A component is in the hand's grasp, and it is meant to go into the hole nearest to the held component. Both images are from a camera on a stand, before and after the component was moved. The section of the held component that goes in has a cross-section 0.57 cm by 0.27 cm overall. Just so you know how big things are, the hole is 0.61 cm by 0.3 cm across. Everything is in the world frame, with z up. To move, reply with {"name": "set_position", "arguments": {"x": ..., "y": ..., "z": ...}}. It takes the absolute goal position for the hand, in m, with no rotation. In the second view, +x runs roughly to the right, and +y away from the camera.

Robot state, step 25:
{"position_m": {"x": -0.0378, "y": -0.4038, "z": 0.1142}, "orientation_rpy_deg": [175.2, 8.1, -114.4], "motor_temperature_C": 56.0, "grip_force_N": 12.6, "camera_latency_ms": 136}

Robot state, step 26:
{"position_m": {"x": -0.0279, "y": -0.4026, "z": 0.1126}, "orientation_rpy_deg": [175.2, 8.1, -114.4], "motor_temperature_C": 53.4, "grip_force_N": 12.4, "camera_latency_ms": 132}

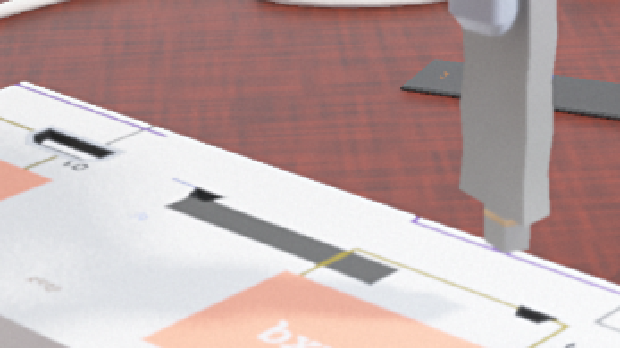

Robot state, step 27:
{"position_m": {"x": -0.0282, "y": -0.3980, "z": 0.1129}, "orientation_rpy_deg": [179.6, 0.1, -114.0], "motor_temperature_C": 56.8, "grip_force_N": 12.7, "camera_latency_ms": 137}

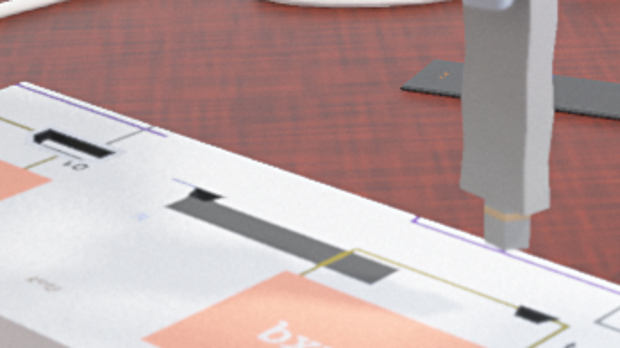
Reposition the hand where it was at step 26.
{"name": "set_position", "arguments": {"x": -0.0279, "y": -0.4026, "z": 0.1126}}
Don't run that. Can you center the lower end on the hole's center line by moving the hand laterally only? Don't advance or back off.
{"name": "set_position", "arguments": {"x": -0.0245, "y": -0.3986, "z": 0.1129}}
